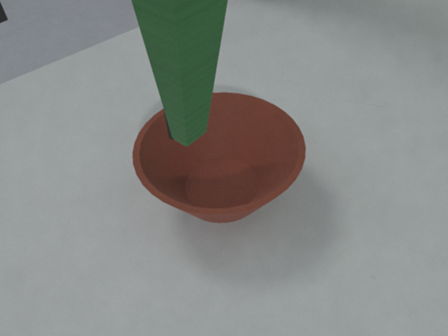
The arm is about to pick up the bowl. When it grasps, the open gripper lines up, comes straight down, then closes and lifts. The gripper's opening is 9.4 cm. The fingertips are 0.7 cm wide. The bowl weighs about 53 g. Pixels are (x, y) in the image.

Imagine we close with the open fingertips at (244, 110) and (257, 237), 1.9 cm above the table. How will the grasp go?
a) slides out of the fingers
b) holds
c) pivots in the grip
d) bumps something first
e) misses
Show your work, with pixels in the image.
Way in: clear.
The fingers overlap it by 1.6 cm from their tips.
Width at the pads: 8.4 cm
Once gripped, the pads press on it about 20° from head-on.
Weight: about 53 g
Center of mass: (221, 169), 1.6 cm horizontally from the middle of where it's gripped
The pads can hold that.
Answer: b
